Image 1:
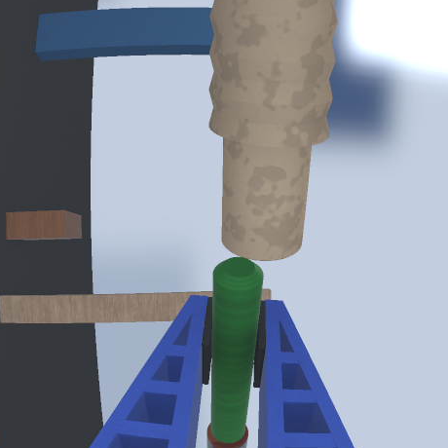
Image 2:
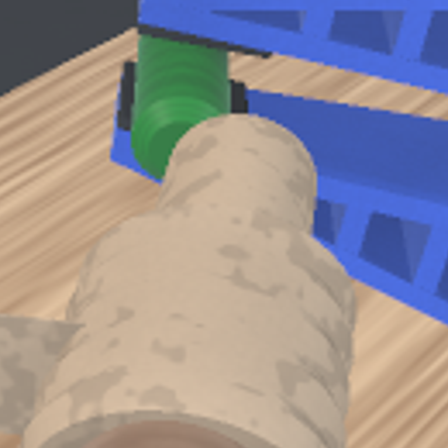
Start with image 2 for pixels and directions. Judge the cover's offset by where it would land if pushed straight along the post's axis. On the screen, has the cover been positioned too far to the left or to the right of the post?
It has been positioned too far to the right.

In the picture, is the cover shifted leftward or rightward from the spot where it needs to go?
It's shifted rightward.

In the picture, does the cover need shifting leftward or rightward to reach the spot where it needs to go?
It needs shifting leftward.

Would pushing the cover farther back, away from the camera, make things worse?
No

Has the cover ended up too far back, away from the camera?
No

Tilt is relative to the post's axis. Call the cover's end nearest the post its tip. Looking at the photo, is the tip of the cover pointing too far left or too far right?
It's pointing too far right.

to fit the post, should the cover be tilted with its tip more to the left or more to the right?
left
